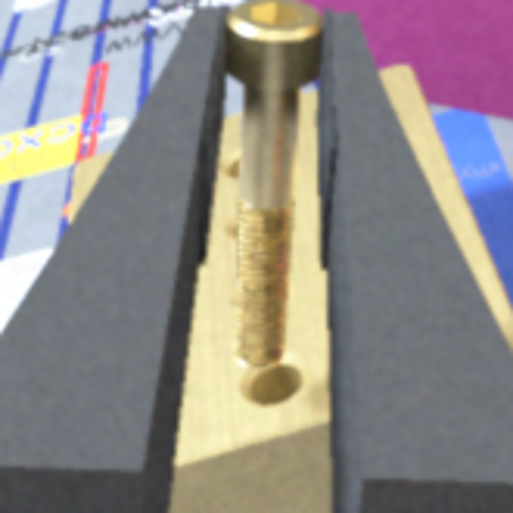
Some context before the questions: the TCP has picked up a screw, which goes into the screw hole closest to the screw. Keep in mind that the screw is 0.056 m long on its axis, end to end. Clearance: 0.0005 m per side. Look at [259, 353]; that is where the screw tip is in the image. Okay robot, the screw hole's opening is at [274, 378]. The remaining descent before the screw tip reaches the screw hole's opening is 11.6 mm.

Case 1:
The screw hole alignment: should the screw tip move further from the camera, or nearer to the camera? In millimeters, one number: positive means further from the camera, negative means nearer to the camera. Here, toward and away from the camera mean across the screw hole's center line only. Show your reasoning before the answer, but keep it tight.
Tip at [259, 353], screw hole at [274, 378]
Gap along the axis ≈ 11.6 mm
Pushed straight in, it lands at [280, 406]
Its miss has a component of 27.3 px nearer to the camera
Scale that way ≈ 4.46 px/mm
Offset = 27.3 / 4.46 = 6.1 mm
Answer: +6.1
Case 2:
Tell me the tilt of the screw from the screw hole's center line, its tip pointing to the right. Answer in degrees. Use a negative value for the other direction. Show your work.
Tip at [259, 353]
50 mm back along its center line: [273, 56]
If it were straight, that would be at [147, 78]
The difference has a component of 124.9 px to the right
At about 7.77 px/mm, that's 124.9 / 7.77 = 16.1 mm
Its back end leans asin(16.1 / 50) = 19° that way, so its tip points to the left
Answer: -19
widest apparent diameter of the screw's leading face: 51 px
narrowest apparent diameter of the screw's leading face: 34 px
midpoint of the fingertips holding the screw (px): [273, 59]
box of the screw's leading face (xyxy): [233, 337, 284, 371]
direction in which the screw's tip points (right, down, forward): [-0.07, 0.88, 0.47]
